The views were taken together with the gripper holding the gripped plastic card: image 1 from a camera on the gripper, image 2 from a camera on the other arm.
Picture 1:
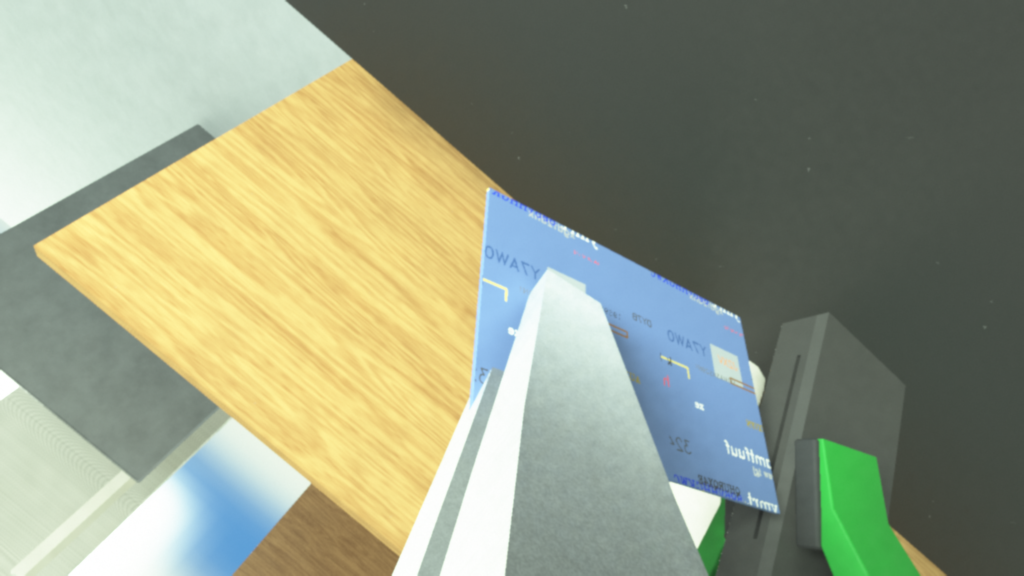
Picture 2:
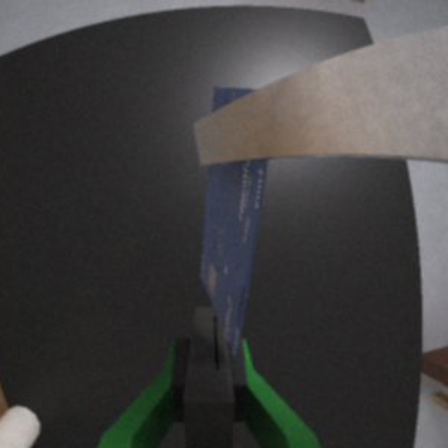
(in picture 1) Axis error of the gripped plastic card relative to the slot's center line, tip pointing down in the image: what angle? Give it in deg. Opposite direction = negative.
-12
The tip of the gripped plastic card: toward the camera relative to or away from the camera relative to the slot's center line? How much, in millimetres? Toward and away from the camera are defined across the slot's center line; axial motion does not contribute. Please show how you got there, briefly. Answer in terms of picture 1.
Picture 1: tip at [756, 406], slot at [778, 439]
Picture 2: tip at [216, 311], slot at [216, 337]
Let g be the gap along the axis, d the offset away from picture 1's camera, and s the offset downward in picture 1
s ≈ -2.8 mm
In picture 1 it looks 8.9 mm out along the axis: 0.75 g + 0.67 d + 0.01 s = 8.9
In picture 2 it looks 0.1 mm across the axis (right is positive): -0.81 d - 0.58 s = 0.1
Solving: g = 10.2 mm, d = 1.9 mm
Final answer: away, 1.9 mm
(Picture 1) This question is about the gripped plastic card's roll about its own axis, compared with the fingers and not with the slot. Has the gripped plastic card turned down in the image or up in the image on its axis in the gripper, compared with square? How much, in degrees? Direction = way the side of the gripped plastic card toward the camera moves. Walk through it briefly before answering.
Across its tip, its midline runs from [739, 322] to [777, 508]
Square in the fingers, that would run from [709, 345] to [818, 486]
So it's rolled about 26° down in the image
Final answer: down, 26°
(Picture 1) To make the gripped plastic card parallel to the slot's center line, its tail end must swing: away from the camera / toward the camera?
away
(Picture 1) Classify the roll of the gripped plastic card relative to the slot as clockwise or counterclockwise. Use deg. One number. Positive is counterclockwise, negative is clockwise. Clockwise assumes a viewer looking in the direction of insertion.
14
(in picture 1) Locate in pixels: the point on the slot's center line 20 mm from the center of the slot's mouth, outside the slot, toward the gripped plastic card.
[728, 397]
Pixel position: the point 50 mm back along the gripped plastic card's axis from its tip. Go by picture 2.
[228, 193]
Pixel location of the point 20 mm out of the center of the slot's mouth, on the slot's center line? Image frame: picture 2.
[216, 291]
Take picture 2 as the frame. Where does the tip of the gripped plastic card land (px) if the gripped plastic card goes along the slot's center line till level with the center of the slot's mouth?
[216, 334]
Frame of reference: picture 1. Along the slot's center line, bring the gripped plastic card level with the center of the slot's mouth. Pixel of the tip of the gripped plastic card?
[782, 428]
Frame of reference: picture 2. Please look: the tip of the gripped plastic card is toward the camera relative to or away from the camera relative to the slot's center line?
away
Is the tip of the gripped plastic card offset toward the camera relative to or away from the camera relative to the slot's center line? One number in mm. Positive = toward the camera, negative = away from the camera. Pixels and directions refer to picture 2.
-3.3
